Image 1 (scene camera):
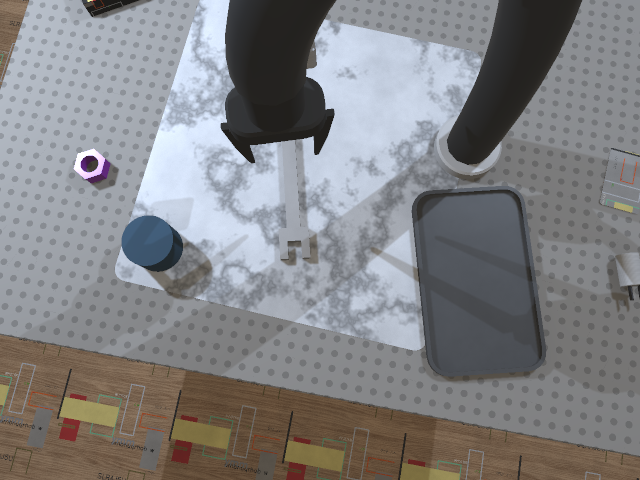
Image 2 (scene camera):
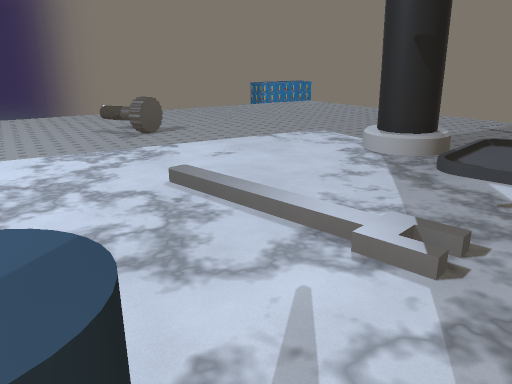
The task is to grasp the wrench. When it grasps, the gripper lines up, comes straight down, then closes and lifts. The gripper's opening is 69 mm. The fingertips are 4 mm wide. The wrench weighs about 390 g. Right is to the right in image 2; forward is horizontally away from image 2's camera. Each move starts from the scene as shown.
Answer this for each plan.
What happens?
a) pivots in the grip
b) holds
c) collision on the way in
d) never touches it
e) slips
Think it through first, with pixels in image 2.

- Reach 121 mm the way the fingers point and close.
Open fingertips: (252, 220) and (319, 191)
Their height above the table: 7 mm
Way in: clear.
The fingers overlap it by 4 mm from their tips.
Width at the pads: 17 mm
Once gripped, the pads press on it head-on.
Weight: about 390 g
Center of mass: (288, 205), 1 mm horizontally from the middle of where it's gripped
The pads can hold that.
Answer: b

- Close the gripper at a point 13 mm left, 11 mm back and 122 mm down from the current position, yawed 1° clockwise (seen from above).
Open fingertips: (228, 229) and (303, 198)
Their height above the table: 6 mm
Way in: clear.
The fingers overlap it by 5 mm from their tips.
Width at the pads: 18 mm
Once gripped, the pads press on it head-on.
Weight: about 390 g
Center of mass: (288, 205), 1 mm horizontally from the middle of where it's gripped
The pads can hold that.
Answer: b

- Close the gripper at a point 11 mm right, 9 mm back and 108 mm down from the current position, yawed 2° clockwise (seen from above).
Open fingertips: (270, 202) and (340, 176)
Their height above the table: 20 mm
Way in: clear.
Between the pads: nothing. They close 9 mm short of it.
Answer: d
